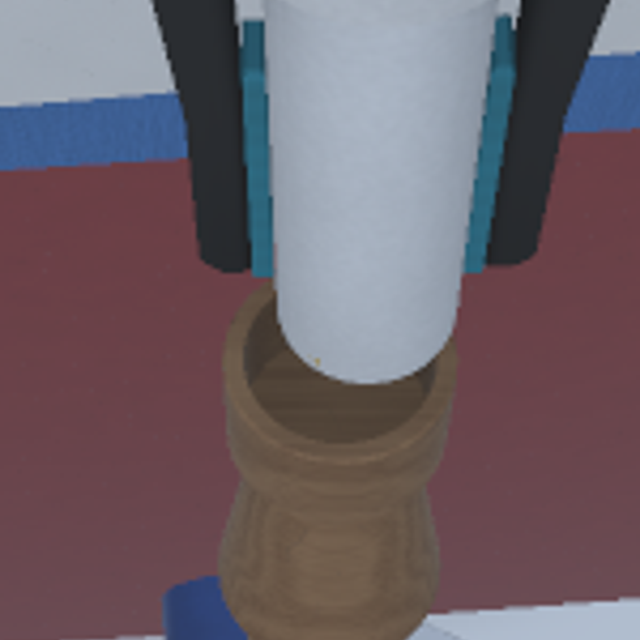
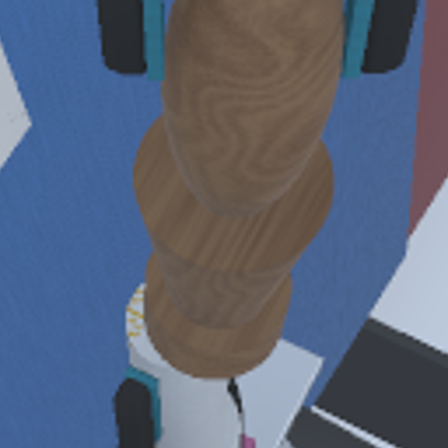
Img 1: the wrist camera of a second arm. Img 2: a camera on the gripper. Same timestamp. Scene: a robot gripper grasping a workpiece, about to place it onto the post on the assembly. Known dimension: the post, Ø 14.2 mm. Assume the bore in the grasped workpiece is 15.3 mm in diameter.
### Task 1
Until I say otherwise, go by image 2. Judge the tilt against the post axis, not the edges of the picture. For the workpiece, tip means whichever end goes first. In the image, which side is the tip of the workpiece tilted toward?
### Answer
Left

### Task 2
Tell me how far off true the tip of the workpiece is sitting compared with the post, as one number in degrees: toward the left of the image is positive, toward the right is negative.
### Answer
3°

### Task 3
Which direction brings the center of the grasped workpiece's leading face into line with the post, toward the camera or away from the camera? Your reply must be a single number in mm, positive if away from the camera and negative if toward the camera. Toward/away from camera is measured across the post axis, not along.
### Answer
-0.1

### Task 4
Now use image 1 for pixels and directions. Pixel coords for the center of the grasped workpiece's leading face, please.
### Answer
[340, 357]

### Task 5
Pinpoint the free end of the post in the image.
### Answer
[367, 302]

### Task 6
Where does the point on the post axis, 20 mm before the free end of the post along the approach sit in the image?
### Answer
[361, 422]

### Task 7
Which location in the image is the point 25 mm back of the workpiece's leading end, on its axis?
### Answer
[332, 506]

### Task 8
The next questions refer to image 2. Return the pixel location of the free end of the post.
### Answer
[178, 319]

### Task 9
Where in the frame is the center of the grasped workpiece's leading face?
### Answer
[213, 315]

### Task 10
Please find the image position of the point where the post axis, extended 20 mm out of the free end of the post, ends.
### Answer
[176, 254]

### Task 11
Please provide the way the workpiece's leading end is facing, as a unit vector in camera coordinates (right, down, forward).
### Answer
[-0.05, 0.28, 0.96]

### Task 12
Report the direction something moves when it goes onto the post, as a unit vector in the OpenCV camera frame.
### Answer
[0.00, 0.28, 0.96]

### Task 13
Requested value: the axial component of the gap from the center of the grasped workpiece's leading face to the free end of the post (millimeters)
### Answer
1.3

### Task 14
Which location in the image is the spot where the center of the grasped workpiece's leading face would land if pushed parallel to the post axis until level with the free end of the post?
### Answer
[213, 319]

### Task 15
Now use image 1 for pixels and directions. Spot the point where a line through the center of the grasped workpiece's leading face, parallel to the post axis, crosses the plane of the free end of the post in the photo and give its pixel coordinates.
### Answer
[340, 349]

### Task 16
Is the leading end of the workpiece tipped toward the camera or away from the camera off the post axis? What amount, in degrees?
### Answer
3 deg away
